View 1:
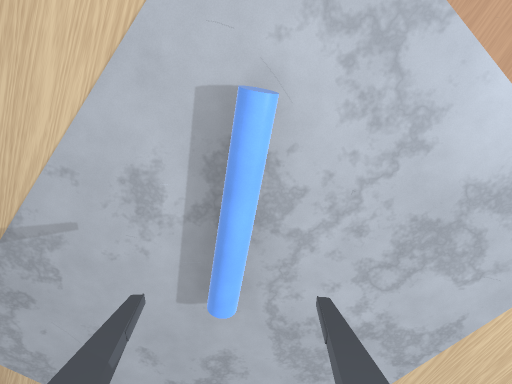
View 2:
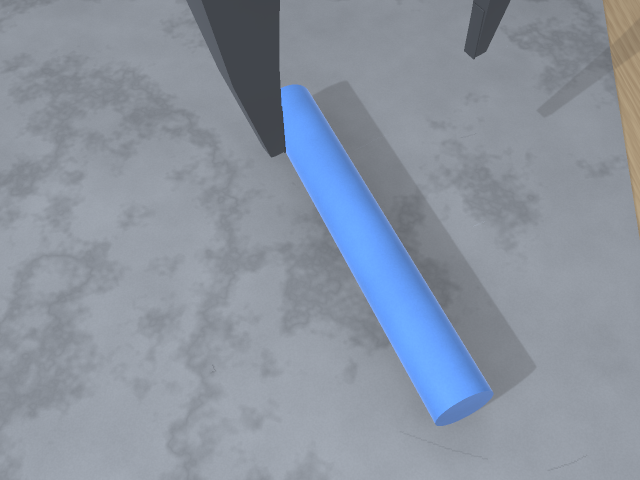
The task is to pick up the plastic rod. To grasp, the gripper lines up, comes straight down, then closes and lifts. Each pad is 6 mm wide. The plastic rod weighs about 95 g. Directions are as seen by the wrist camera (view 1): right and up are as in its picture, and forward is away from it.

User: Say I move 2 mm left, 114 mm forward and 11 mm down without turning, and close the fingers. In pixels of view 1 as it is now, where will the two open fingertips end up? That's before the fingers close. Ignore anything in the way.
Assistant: (191, 263) and (287, 265)

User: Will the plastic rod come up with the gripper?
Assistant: Yes

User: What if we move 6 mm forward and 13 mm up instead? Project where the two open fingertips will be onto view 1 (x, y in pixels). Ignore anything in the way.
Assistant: (149, 267) and (313, 270)

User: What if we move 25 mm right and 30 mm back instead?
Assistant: (183, 325) and (398, 328)
